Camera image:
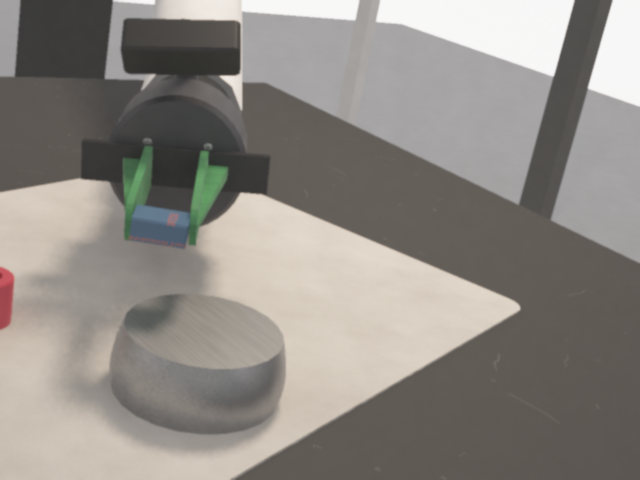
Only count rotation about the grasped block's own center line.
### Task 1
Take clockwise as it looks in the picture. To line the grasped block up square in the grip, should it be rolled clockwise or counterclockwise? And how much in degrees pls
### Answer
Counterclockwise, 4 degrees

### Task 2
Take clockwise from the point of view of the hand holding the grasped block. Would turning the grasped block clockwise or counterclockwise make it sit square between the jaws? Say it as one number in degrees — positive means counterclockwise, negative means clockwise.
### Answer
-4

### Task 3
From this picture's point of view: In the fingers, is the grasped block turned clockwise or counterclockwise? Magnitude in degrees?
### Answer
Clockwise, 4 degrees
